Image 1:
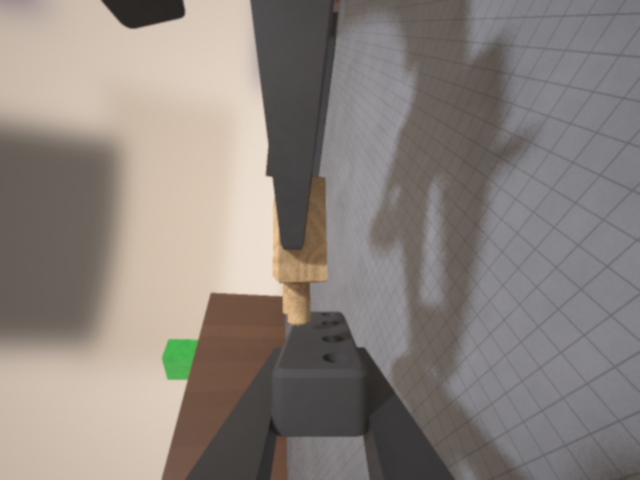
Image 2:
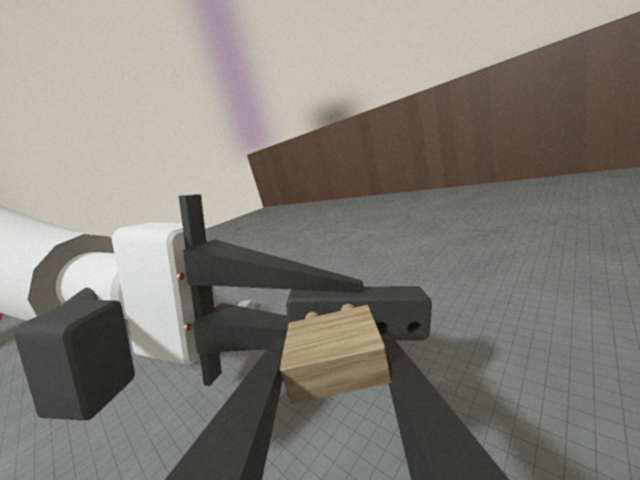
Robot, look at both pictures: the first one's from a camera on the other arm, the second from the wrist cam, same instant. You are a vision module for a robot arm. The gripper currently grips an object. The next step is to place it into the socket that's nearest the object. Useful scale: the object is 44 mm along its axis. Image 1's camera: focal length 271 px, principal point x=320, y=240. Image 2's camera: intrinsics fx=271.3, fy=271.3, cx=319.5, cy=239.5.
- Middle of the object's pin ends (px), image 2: x=330, y=314

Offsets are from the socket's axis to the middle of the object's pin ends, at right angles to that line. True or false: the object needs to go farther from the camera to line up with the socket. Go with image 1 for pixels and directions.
False

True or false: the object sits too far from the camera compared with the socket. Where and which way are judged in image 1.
True

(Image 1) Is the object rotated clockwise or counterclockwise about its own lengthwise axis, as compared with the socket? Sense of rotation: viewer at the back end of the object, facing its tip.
Counterclockwise

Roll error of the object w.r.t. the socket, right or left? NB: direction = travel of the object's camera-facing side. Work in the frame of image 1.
Right
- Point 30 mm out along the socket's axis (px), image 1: x=333, y=253

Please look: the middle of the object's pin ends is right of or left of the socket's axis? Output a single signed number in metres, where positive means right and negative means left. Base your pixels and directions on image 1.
-0.013

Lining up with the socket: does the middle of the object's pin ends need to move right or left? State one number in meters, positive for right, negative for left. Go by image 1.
0.013
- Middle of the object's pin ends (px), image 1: x=295, y=317

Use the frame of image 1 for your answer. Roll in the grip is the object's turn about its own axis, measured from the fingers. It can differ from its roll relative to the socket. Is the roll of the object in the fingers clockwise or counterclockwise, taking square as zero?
Counterclockwise
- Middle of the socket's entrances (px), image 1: x=334, y=347

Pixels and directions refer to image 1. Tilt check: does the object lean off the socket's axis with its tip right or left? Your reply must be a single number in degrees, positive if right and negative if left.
1

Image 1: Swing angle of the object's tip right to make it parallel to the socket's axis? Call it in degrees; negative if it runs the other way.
-1
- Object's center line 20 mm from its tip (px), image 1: x=295, y=259
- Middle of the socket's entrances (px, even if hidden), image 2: x=321, y=329
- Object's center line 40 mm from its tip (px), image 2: x=335, y=368
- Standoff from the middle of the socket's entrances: 0.008 m
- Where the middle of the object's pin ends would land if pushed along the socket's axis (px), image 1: x=295, y=342
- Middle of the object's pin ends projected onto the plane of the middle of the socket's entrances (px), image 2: x=330, y=306

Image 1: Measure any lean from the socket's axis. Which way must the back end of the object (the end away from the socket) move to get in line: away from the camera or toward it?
Toward it

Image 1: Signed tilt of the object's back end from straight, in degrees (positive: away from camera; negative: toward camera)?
+2°
